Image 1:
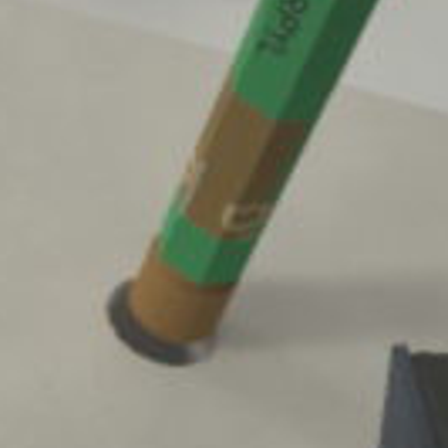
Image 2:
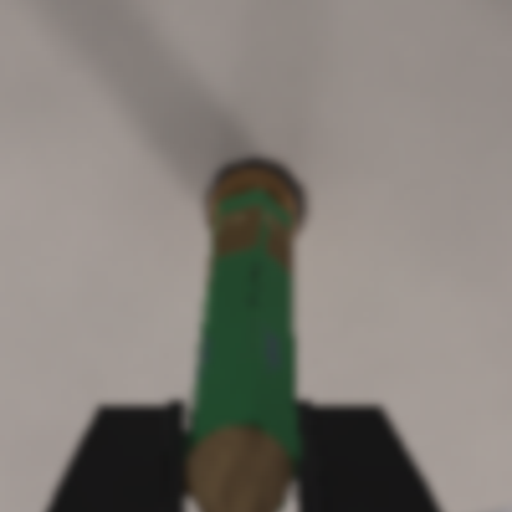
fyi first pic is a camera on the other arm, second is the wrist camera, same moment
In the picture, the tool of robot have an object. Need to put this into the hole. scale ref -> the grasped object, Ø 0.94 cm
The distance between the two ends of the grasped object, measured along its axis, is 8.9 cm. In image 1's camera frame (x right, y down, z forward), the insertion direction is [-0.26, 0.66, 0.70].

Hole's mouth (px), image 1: (165, 320)
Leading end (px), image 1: (170, 315)
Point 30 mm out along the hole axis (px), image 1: (258, 86)
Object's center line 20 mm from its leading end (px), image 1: (240, 166)
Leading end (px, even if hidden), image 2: (252, 205)
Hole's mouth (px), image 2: (256, 206)
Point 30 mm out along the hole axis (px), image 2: (265, 305)
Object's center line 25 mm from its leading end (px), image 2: (249, 276)
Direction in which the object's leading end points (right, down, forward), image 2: [0.04, -0.40, 0.92]
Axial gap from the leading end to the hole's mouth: 0.4 mm
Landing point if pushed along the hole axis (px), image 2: (252, 204)
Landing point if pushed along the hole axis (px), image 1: (169, 318)
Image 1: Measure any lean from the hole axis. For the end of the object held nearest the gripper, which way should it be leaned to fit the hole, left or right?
left
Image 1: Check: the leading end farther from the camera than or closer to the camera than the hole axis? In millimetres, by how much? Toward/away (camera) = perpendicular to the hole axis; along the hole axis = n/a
0.5 mm farther
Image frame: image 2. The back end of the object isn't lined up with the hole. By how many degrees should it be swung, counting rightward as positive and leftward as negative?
+2°
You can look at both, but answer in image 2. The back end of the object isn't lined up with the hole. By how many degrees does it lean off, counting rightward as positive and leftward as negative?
-2°
